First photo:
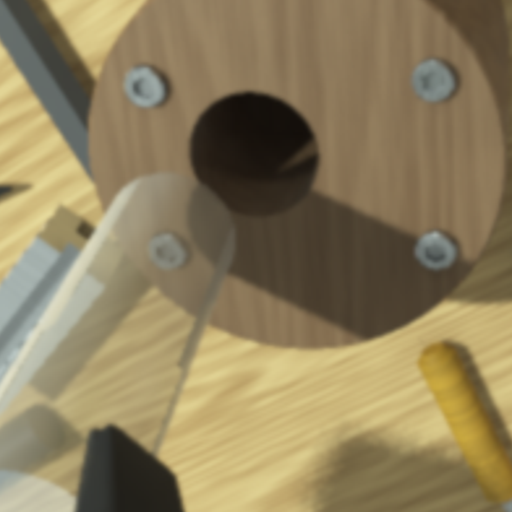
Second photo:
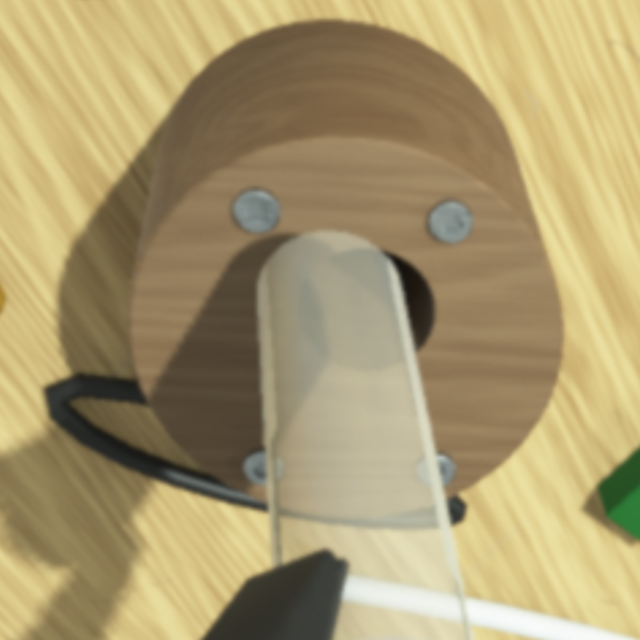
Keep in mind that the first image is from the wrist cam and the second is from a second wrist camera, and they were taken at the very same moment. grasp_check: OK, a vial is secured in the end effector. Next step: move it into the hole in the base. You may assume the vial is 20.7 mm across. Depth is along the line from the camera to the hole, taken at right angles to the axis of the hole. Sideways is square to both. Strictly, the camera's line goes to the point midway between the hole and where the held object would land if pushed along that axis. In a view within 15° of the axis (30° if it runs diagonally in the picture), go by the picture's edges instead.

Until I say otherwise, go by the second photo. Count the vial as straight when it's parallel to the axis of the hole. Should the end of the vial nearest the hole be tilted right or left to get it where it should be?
right

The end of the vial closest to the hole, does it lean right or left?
It leans left.

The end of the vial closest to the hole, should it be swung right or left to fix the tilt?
It should be swung right.

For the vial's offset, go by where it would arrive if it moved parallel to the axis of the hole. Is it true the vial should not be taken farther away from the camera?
No

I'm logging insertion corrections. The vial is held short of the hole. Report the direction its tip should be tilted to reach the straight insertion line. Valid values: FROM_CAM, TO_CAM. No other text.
FROM_CAM

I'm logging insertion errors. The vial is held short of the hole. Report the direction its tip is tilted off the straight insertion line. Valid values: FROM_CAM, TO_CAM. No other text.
TO_CAM

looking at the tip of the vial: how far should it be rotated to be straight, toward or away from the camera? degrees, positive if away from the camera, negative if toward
+2°

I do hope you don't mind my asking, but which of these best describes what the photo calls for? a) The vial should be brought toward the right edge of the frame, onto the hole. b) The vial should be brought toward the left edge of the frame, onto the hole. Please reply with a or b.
a

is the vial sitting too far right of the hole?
no
